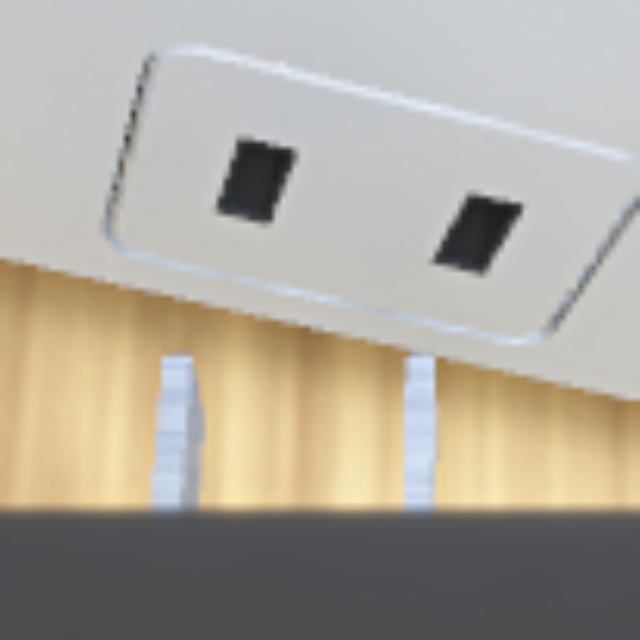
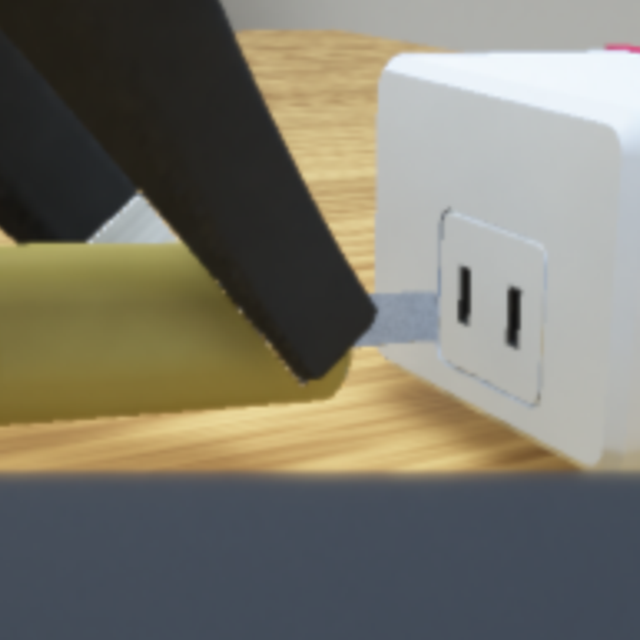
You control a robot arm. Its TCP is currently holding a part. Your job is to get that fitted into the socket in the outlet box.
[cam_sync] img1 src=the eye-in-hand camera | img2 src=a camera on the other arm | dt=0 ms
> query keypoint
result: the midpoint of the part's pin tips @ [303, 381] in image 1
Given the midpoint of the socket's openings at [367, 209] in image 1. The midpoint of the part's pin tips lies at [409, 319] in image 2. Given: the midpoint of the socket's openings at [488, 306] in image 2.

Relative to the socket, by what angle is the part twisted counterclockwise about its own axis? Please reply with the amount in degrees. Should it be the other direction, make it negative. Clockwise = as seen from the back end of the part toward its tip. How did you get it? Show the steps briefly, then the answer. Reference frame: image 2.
Across its tip, its midline runs from [408, 295] to [411, 343]
Matched to the socket, that would run from [411, 295] to [407, 342]
So it's rolled about 17° counterclockwise
Answer: 17
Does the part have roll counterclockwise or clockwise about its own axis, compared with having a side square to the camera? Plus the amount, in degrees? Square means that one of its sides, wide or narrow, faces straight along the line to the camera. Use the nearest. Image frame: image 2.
counterclockwise, 2 degrees
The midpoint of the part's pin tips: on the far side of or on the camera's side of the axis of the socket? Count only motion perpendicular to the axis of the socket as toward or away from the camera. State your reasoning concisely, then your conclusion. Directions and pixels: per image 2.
Image 2: tip at [409, 319], socket at [488, 306]
Image 1: tip at [303, 381], socket at [367, 209]
Let g be the gap along the axis, d the offset away from image 2's camera, and s the offset downward in image 2
s ≈ 0.6 mm
In image 2 it looks 10.5 mm out along the axis: 0.86 g + 0.51 d = 10.5
In image 1 it looks -2.1 mm across the axis (right is positive): -0.99 d + 0.12 s = -2.1
Solving: g = 10.9 mm, d = 2.2 mm
Answer: far side
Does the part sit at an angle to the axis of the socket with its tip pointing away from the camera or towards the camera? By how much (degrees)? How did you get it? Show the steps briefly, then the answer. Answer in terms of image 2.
Tip at [409, 319]
50 mm back along its center line: [43, 336]
If it were straight, that would be at [32, 359]
The difference has a component of 11.5 px towards the camera
At about 2.43 px/mm, that's 11.5 / 2.43 = 4.7 mm
Its back end leans asin(4.7 / 50) = 5° that way, so its tip points away from the camera
Answer: away, 5 degrees
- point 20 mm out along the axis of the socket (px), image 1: [321, 532]
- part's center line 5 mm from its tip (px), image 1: [299, 462]
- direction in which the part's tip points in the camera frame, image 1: [0.00, -0.89, 0.46]
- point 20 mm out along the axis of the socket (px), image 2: [354, 320]
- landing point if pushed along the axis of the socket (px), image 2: [480, 311]
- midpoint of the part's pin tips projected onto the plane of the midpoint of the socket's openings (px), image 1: [328, 212]
